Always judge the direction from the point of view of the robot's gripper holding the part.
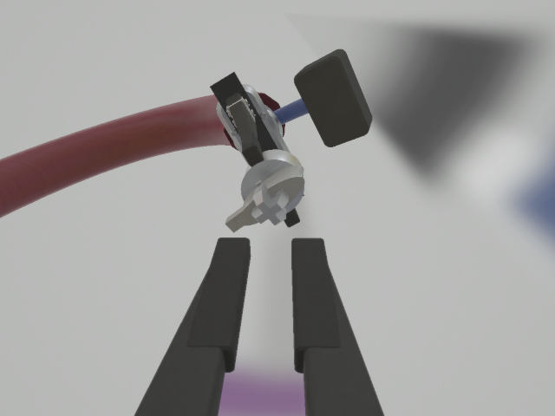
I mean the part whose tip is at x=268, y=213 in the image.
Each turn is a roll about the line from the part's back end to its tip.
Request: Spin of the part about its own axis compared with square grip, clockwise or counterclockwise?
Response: Clockwise
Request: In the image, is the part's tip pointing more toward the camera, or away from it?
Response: Toward
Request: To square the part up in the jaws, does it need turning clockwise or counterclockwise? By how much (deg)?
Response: 10° counterclockwise
